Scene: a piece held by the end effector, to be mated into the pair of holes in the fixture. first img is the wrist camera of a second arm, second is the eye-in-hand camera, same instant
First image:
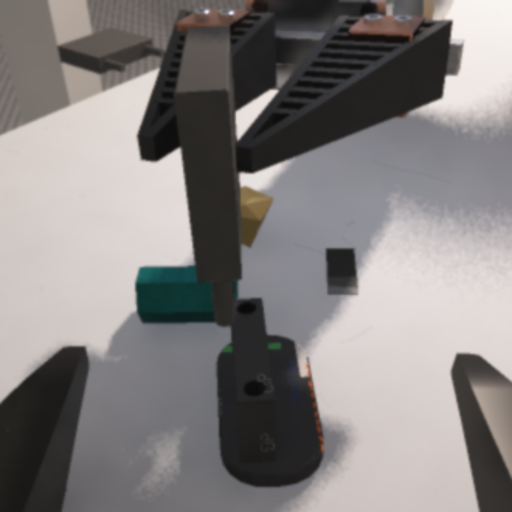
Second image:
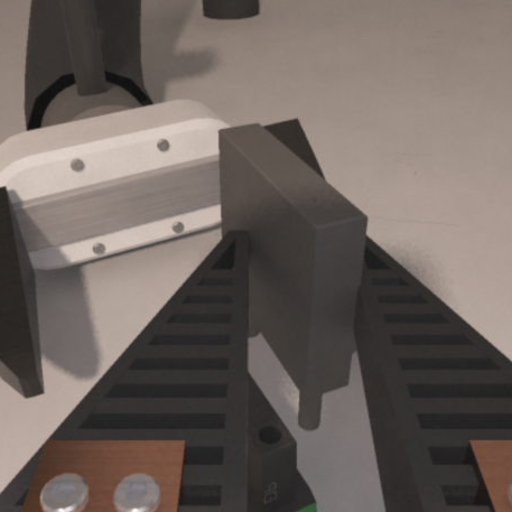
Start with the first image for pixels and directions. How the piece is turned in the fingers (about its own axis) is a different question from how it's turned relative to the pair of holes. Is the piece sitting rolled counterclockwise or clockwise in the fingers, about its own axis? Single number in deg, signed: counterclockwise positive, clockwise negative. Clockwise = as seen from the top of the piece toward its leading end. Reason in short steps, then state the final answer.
Across its leading end, its midline runs from [216, 285] to [235, 284]
Square in the fingers, that would run from [217, 283] to [234, 286]
So it's rolled about 24° counterclockwise
Final answer: 24
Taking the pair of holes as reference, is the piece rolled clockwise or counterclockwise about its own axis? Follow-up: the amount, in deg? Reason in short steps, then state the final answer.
Across its leading end, its midline runs from [216, 285] to [235, 284]
Matched to the pair of holes, that would run from [216, 286] to [235, 284]
So it's rolled about 2° clockwise
Final answer: clockwise, 2 degrees
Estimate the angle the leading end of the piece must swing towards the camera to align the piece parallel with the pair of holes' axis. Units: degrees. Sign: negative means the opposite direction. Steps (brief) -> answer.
If it were straight, the piece would be seen about 55° from end-on
It's seen about 57° from end-on
Its top leans 57 - 55 = 2° farther from the camera, so its leading end points closer to the camera
Final answer: -2
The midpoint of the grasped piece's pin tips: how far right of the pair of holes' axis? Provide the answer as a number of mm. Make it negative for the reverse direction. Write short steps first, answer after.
Leading end at [225, 285], pair of holes at [250, 345]
Gap along the axis ≈ 12.2 mm
Pushed straight in, it lands at [228, 322]
Its miss has a component of 20.2 px left
Scale that way ≈ 3.72 px/mm
Offset = 20.2 / 3.72 = 5.4 mm
Final answer: -5.4
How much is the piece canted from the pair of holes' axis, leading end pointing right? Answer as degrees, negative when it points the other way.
1
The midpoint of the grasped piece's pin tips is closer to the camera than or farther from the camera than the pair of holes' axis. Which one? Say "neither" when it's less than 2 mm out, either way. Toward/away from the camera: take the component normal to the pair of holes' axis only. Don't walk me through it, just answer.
farther
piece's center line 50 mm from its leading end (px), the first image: [207, 86]
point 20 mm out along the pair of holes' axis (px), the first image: [247, 282]
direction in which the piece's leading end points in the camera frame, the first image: [0.06, 0.75, 0.66]
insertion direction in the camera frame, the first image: [0.04, 0.73, 0.69]
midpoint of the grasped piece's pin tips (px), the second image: [277, 374]
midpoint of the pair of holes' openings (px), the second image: [241, 390]
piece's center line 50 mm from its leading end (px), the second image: [282, 194]
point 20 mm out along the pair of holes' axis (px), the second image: [238, 331]
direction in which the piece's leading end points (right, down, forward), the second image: [0.00, 0.85, 0.53]
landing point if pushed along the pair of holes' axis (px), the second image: [277, 409]
